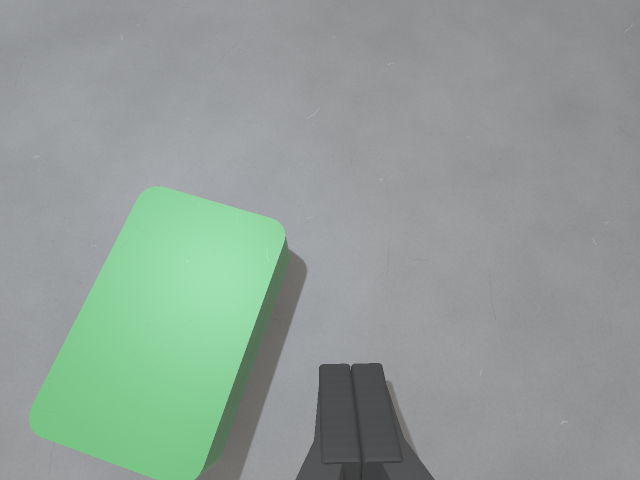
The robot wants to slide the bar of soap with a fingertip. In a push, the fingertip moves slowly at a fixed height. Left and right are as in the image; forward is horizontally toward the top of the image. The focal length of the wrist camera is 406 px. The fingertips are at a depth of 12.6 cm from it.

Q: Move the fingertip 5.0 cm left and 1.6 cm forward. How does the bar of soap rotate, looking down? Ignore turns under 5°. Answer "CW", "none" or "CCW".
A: none

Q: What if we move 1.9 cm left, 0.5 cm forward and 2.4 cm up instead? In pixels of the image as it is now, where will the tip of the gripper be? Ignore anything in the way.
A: (283, 356)

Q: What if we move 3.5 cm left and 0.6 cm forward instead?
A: (239, 359)
